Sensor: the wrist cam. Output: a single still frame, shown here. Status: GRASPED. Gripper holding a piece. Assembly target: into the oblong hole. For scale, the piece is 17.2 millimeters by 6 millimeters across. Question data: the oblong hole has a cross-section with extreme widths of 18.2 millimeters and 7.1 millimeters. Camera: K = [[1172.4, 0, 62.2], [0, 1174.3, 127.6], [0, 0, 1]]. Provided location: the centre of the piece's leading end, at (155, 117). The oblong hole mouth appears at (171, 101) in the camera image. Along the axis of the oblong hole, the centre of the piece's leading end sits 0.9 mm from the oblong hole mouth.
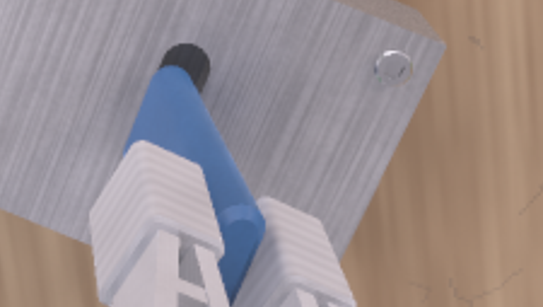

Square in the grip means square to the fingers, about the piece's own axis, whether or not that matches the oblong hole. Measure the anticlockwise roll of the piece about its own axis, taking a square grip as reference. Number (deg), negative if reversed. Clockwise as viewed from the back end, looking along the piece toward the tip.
9
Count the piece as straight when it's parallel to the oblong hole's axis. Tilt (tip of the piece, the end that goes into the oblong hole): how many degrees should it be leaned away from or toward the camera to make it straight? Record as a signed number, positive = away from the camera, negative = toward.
5°
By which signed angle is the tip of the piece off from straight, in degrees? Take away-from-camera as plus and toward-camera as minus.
-5°
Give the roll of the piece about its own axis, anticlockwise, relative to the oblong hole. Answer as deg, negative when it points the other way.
2
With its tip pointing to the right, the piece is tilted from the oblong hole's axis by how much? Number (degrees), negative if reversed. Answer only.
-14
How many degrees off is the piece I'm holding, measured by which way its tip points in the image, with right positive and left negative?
-14°
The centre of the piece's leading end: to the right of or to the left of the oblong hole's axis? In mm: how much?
left, 1.7 mm
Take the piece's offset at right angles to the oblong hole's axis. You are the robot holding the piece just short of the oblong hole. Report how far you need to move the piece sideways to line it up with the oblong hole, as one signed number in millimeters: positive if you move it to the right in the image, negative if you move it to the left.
+1.7 mm
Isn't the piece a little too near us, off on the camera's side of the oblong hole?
No
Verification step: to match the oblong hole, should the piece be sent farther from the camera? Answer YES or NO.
NO
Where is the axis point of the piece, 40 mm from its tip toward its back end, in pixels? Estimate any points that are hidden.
(212, 254)
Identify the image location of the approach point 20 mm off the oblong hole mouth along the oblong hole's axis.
(163, 141)
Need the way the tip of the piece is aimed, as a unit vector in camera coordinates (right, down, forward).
[-0.09, -0.40, 0.91]
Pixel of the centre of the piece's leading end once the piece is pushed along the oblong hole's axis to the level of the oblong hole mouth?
(155, 115)
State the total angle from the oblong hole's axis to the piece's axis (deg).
15 degrees
